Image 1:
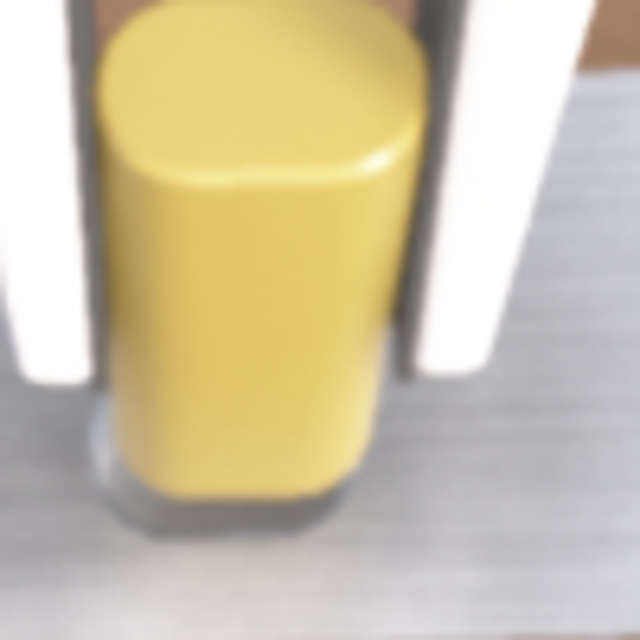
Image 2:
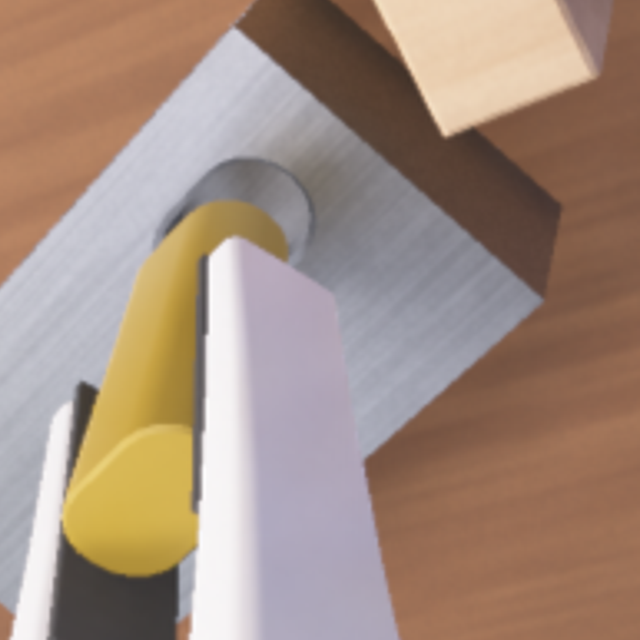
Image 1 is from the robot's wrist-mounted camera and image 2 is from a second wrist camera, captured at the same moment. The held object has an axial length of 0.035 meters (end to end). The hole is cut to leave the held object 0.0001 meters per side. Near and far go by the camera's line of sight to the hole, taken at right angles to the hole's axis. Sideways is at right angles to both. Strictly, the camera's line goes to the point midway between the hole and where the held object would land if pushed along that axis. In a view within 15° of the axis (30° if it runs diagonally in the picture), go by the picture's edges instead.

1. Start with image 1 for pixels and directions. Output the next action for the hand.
Tilt the held object's rear end 10 degrees towards the camera, pivoting on its leading end. Shift the held object 1.1 mm left. Then push it straight in.
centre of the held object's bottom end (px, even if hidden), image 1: (241, 424)
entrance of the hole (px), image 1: (223, 450)
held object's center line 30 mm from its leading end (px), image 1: (258, 139)
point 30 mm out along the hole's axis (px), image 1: (233, 274)
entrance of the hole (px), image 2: (232, 237)
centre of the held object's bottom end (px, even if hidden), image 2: (211, 267)
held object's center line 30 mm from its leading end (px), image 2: (161, 468)
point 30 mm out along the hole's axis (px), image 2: (141, 387)
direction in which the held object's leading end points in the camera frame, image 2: [0.13, -0.48, 0.87]
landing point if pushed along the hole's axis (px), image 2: (226, 244)
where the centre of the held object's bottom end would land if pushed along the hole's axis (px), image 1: (239, 450)
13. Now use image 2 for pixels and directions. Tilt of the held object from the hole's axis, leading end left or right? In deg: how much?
left, 10 degrees
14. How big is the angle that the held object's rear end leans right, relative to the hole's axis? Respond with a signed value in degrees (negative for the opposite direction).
10
